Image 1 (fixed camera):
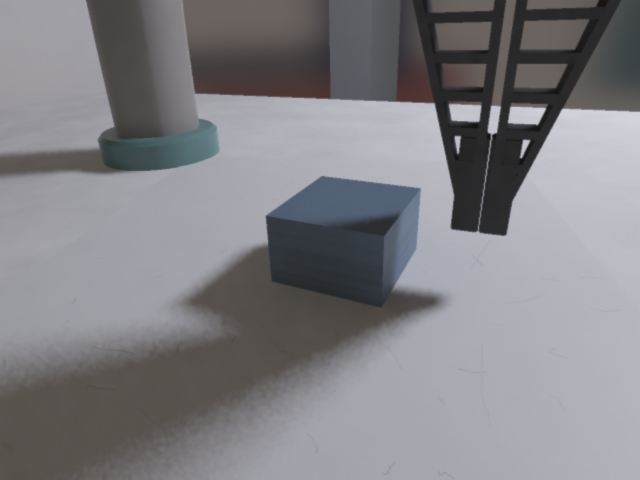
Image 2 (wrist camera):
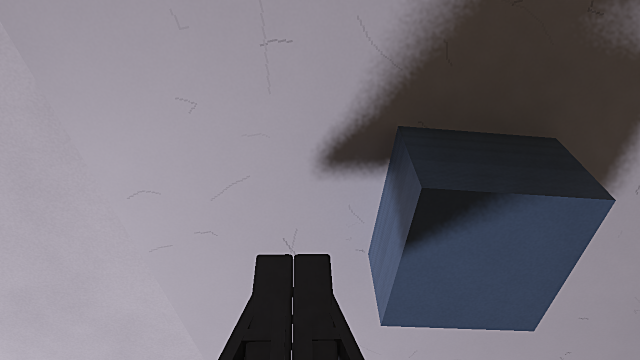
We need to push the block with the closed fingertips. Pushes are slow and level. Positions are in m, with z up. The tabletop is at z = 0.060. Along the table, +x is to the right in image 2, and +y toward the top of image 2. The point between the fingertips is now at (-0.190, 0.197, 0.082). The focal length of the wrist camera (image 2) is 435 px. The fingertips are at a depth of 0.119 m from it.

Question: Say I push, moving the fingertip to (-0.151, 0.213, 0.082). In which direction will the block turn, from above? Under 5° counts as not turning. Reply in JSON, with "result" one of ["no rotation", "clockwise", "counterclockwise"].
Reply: {"result": "clockwise"}

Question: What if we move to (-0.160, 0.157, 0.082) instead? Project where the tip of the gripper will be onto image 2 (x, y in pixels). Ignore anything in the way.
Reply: (387, 346)

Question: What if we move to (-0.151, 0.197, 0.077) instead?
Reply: (430, 249)
